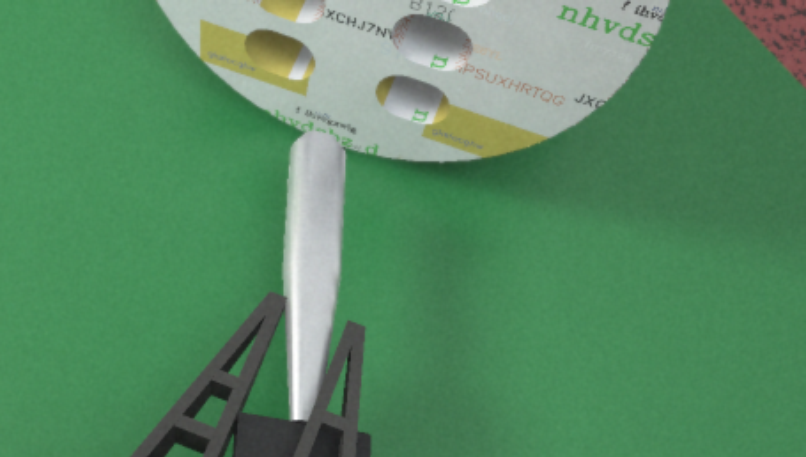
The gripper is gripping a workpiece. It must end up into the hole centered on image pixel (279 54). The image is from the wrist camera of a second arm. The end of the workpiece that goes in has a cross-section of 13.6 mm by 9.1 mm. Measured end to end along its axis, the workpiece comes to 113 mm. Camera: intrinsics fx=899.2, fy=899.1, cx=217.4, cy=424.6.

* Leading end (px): (318, 138)
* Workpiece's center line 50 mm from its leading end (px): (309, 325)
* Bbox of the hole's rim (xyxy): [245, 29, 315, 79]
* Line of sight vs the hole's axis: 50 deg
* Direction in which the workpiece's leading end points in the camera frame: [0.08, -0.94, 0.33]
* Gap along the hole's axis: 19.5 mm
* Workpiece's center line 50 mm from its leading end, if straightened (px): (242, 311)
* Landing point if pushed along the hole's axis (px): (345, 78)
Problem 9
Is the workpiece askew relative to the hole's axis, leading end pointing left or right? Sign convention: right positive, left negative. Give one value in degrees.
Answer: -17
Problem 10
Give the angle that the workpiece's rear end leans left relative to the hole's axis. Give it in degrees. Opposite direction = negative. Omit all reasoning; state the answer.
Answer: -17
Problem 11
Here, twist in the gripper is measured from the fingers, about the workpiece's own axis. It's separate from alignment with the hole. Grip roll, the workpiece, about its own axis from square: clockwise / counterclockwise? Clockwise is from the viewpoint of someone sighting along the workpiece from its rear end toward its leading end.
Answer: Clockwise
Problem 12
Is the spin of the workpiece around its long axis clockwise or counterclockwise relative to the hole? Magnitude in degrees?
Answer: Clockwise, 13 deg
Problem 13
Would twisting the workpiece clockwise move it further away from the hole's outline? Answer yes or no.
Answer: Yes
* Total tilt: 17 deg
